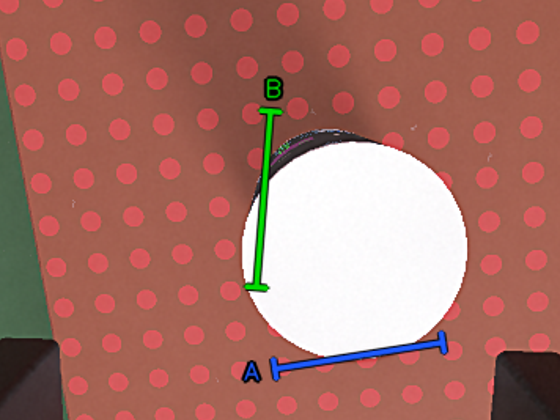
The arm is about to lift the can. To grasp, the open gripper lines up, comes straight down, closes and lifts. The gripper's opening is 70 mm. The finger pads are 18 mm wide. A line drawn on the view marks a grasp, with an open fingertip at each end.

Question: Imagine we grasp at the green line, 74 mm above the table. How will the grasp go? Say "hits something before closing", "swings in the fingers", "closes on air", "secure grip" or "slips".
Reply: hits something before closing
